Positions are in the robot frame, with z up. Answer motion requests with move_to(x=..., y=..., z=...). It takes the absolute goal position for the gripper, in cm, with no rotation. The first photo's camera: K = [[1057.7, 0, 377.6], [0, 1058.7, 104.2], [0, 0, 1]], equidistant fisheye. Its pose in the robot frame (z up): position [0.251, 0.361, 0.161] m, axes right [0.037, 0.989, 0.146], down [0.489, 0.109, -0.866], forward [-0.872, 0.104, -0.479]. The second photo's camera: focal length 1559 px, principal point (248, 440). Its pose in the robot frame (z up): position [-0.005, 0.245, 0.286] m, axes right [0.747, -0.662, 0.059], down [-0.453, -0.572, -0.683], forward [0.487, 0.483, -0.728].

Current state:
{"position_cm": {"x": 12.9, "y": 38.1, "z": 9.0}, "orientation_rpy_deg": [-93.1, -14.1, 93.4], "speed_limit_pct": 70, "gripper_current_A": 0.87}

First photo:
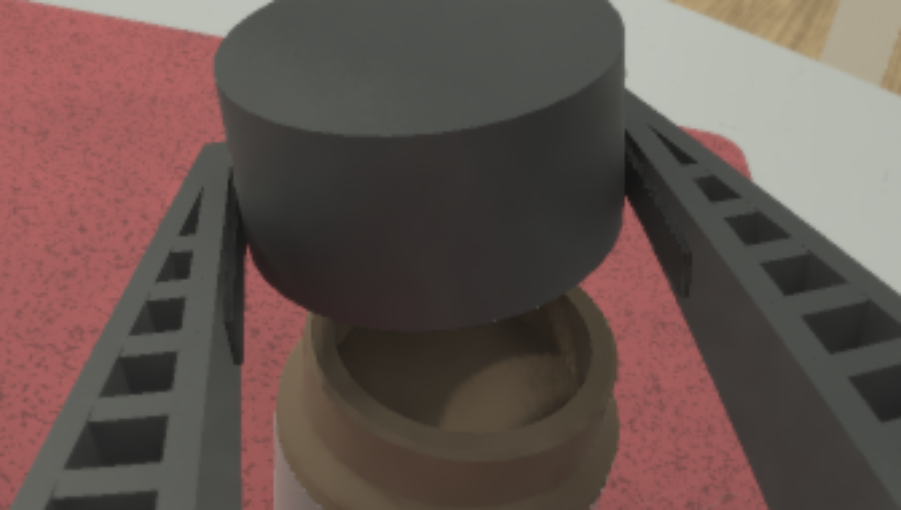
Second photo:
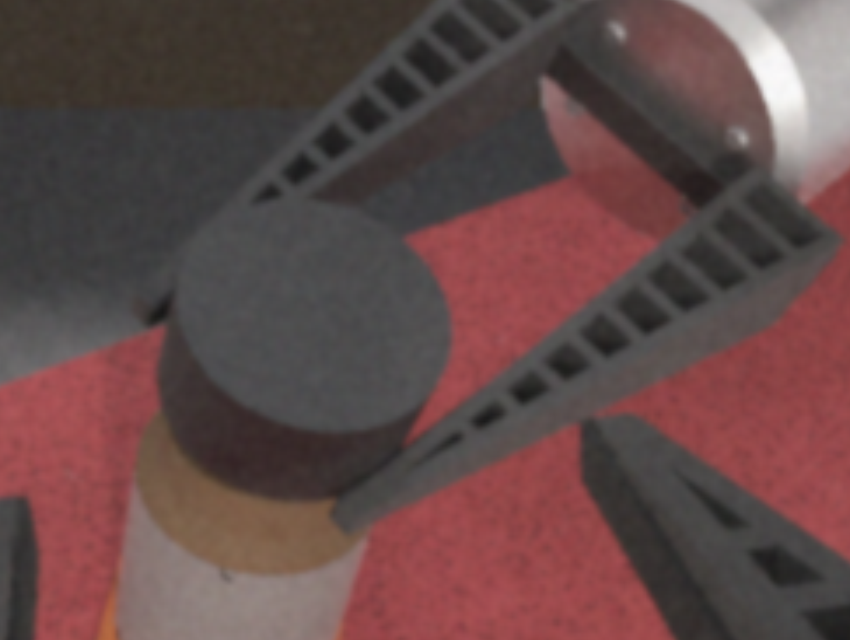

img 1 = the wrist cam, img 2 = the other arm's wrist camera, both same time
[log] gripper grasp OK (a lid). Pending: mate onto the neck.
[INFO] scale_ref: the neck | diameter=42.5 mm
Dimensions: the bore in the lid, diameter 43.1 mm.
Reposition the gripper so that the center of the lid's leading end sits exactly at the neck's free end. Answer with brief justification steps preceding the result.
Now at {"x": 12.9, "y": 38.1, "z": 9.0}
Move by {"x": 0.4, "y": 0.7, "z": -1.6}
x: 12.9 + 0.4 = 13.3
y: 38.1 + 0.7 = 38.8
z: 9.0 - 1.6 = 7.4
So: move_to(x=13.3, y=38.8, z=7.4)

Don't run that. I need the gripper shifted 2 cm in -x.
move_to(x=10.9, y=38.1, z=9.0)
